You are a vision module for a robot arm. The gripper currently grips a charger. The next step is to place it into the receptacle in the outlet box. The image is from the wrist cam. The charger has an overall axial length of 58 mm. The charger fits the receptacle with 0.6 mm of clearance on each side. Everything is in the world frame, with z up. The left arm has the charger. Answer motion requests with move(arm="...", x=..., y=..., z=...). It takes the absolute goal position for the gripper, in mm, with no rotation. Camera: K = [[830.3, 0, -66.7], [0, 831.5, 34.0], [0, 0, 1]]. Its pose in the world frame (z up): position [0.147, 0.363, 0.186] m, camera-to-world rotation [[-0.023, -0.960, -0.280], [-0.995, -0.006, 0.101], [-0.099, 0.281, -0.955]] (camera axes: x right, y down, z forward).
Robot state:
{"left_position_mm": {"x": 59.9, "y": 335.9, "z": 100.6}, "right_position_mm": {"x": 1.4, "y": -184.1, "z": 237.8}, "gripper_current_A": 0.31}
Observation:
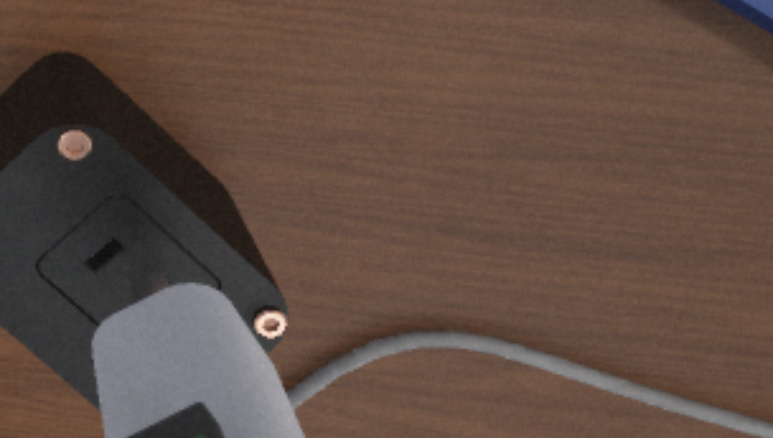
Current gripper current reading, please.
0.31 A
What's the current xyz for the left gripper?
{"x": 59.9, "y": 335.9, "z": 100.6}
